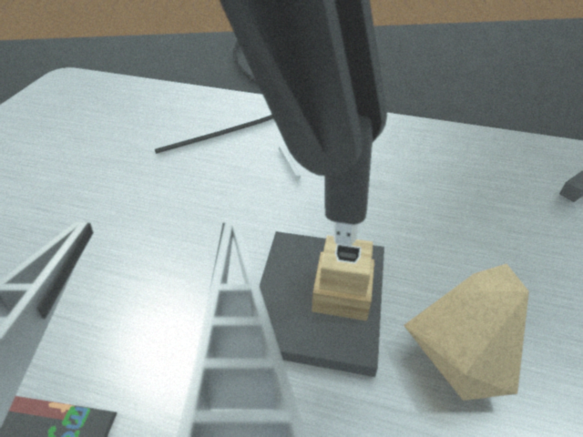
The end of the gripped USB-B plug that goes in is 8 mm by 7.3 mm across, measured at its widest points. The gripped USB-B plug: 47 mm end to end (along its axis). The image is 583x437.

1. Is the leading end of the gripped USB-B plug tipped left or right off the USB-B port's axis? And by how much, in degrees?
right, 4 degrees
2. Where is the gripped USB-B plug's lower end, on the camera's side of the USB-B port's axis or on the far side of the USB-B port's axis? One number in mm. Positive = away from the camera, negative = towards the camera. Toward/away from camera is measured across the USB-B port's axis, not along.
-3.6
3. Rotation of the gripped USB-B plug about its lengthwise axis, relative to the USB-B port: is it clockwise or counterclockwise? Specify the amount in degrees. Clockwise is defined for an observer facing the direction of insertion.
clockwise, 4 degrees
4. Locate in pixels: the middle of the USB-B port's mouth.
[347, 253]
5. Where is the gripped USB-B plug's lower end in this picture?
[344, 238]
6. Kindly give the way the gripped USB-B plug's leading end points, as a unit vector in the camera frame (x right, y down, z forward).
[0.06, 0.73, 0.68]
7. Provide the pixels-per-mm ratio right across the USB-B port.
2.7
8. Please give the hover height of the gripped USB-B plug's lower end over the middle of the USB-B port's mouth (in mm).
12.0 mm
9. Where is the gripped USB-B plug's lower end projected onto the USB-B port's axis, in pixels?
[350, 231]
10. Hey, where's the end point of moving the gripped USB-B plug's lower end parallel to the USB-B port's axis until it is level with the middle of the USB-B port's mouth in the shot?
[342, 260]
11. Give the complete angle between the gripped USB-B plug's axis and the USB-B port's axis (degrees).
4 degrees
